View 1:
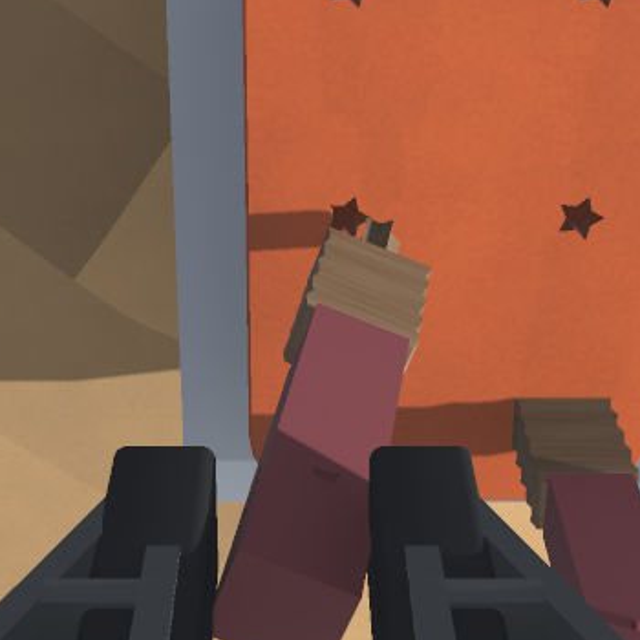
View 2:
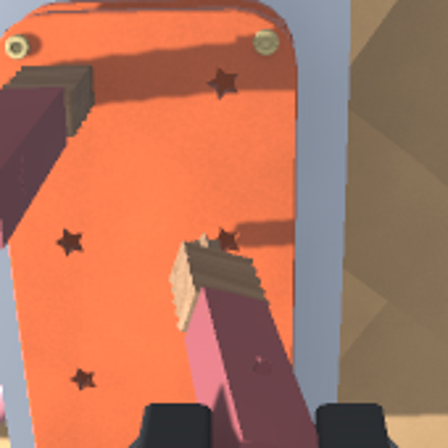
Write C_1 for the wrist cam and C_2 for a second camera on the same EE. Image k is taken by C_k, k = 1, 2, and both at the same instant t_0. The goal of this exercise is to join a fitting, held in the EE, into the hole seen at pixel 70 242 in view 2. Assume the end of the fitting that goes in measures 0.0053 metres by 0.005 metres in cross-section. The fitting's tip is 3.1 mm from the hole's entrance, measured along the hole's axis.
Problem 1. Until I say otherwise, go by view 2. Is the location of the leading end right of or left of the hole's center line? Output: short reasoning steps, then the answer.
Leading end at (203, 245), hole at (70, 242)
Gap along the axis ≈ 3.1 mm
Pushed straight in, it lands at (204, 238)
Its miss has a component of 127.9 px right
Scale that way ≈ 5.36 px/mm
Offset = 127.9 / 5.36 = 23.9 mm
Answer: Right

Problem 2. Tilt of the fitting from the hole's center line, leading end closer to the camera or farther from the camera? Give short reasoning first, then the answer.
Leading end at (203, 245)
50 mm back along its center line: (244, 386)
If it were straight, that would be at (183, 393)
The difference has a component of 21.0 px closer to the camera
At about 6.27 px/mm, that's 21.0 / 6.27 = 3.3 mm
Its tail end leans asin(3.3 / 50) = 4° that way, so its leading end points farther from the camera
Answer: Farther

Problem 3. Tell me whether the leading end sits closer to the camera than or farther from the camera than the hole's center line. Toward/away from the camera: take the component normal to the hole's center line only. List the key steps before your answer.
View 2: leading end at (203, 245), hole at (70, 242)
View 1: leading end at (379, 234), hole at (579, 218)
Let g be the gap along the axis, d the offset away from view 2's camera, and s the offset to the right in view 2
s ≈ 23.9 mm
In view 2 it looks -9.7 mm out along the axis: 0.44 g + 0.89 d - 0.13 s = -9.7
In view 1 it looks -8.2 mm out along the axis: 0.45 g - 0.63 d - 0.63 s = -8.2
Solving: g = 2.9 mm, d = -8.8 mm
Answer: Closer

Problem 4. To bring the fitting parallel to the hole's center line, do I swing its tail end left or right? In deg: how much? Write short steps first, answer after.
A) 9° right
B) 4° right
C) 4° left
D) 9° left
Leading end at (203, 245)
50 mm back along its center line: (244, 386)
If it were straight, that would be at (183, 393)
The difference has a component of 55.6 px right
At about 7.32 px/mm, that's 55.6 / 7.32 = 7.6 mm
Its tail end leans asin(7.6 / 50) = 9° that way, so its leading end points left
Answer: D

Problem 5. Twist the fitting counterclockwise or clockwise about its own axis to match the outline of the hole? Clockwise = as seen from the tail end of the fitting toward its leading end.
Counterclockwise

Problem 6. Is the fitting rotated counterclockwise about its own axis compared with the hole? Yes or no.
No
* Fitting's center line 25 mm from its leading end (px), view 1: (354, 332)
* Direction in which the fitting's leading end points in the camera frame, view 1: [0.17, -0.43, 0.89]
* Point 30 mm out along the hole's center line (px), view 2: (36, 317)
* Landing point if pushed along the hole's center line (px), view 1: (378, 223)
